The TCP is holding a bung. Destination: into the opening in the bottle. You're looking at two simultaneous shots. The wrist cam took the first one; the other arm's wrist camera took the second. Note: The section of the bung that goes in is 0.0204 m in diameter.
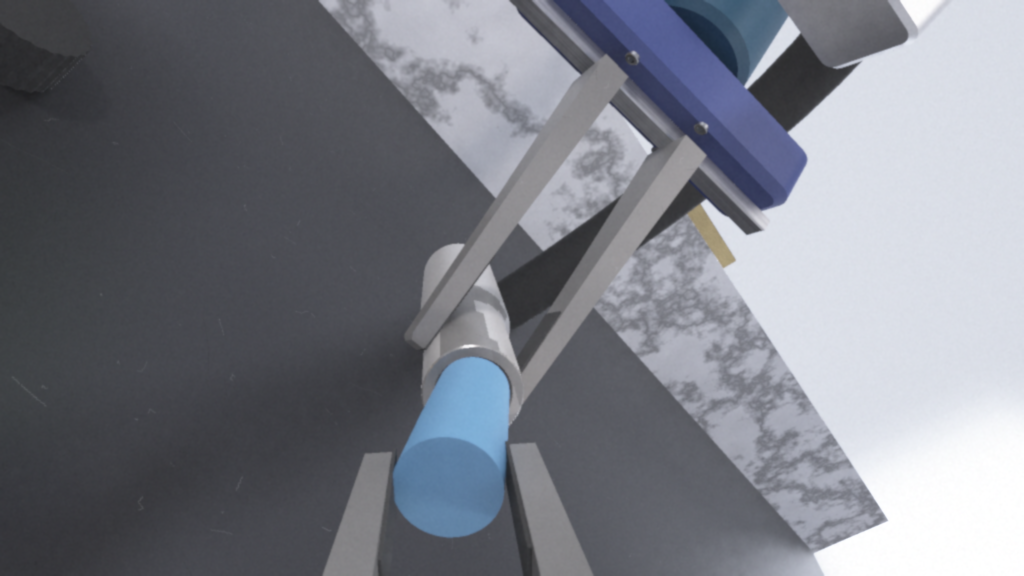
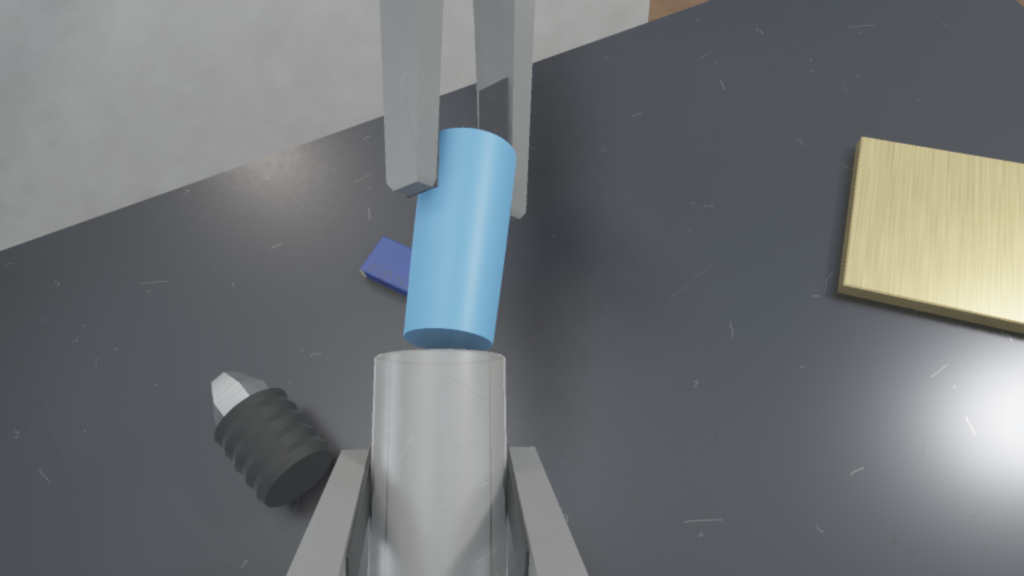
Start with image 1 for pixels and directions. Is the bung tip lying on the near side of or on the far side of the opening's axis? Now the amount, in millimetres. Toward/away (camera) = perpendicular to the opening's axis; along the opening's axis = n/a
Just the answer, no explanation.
Near side, 2.3 mm

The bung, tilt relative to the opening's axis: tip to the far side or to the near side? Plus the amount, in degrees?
0°

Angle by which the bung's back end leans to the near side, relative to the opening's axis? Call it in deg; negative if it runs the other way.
0

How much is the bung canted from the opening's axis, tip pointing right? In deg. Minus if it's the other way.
9
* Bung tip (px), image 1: [473, 390]
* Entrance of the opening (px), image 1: [473, 394]
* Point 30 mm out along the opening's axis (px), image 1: [480, 449]
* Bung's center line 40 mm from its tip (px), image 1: [451, 474]
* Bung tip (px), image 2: [448, 341]
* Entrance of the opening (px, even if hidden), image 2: [440, 357]
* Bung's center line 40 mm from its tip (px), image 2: [467, 173]
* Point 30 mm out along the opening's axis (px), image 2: [441, 220]
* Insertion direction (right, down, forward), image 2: [0.02, 0.97, -0.23]
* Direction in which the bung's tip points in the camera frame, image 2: [-0.08, 0.93, -0.35]
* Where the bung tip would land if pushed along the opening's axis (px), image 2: [448, 356]
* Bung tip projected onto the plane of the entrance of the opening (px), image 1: [472, 386]
